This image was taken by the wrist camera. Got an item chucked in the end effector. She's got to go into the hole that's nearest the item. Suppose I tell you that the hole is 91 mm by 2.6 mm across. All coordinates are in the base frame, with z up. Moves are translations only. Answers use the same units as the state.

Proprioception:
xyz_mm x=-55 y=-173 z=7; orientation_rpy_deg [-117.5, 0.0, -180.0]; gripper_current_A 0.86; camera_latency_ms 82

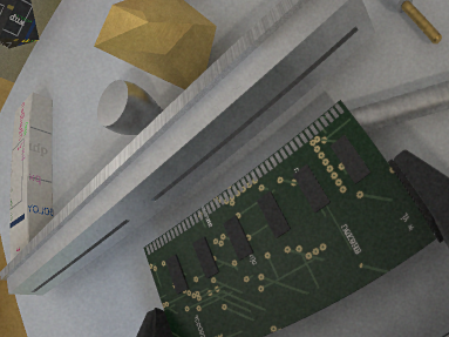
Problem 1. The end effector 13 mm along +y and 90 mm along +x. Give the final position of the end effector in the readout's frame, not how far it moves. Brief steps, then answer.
Now at x=-55 y=-173 z=7
Move by x=90 y=13 z=0
x: -55 + 90 = 35
y: -173 + 13 = -160
z: 7 + 0 = 7
=> x=35 y=-160 z=7

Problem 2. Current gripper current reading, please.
0.86 A
